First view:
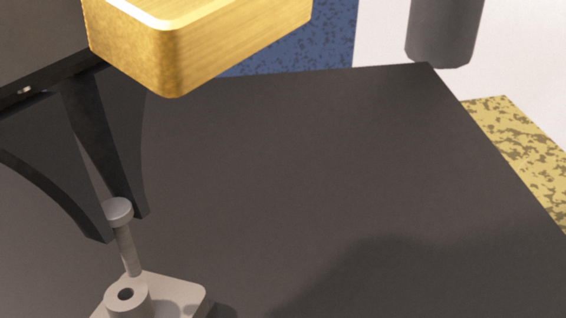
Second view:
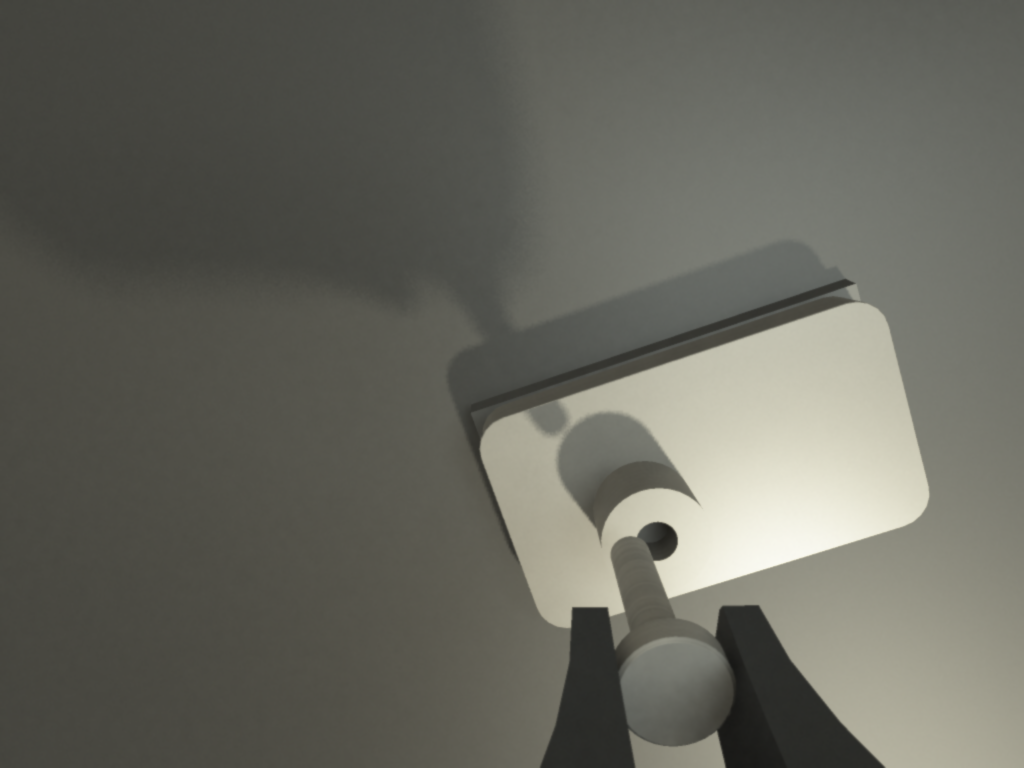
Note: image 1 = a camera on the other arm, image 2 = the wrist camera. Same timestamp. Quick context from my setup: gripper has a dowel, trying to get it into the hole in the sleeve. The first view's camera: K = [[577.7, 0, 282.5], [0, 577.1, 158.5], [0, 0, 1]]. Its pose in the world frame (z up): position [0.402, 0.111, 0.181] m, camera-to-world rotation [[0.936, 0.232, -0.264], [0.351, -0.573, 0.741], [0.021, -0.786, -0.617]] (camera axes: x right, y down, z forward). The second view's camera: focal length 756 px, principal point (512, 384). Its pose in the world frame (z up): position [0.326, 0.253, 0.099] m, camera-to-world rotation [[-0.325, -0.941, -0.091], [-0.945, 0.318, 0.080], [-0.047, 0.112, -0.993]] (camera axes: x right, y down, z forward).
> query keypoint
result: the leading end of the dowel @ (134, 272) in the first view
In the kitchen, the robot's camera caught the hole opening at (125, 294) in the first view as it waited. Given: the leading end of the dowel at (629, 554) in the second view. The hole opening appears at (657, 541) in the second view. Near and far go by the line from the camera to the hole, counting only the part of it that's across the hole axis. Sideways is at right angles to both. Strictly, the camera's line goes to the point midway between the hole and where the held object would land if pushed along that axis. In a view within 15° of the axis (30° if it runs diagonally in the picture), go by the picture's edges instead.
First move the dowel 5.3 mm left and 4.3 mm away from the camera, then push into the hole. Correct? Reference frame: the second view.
Not yet. That move goes the wrong way. Shift the dowel 5.3 mm right and 4.3 mm away from the camera. Then guide it straight in.
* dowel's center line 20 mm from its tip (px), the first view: (124, 240)
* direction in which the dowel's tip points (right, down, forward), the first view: [0.07, 0.81, 0.59]
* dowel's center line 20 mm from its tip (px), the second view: (649, 613)
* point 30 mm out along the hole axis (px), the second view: (692, 625)
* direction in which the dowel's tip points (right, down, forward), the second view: [0.01, -0.20, 0.98]
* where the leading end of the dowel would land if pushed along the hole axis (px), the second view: (622, 530)
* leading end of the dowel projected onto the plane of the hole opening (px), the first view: (139, 287)
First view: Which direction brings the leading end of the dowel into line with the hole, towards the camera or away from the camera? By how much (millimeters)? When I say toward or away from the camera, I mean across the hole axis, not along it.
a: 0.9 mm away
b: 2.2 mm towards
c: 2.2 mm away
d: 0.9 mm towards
d
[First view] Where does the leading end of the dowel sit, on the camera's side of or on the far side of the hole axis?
far side
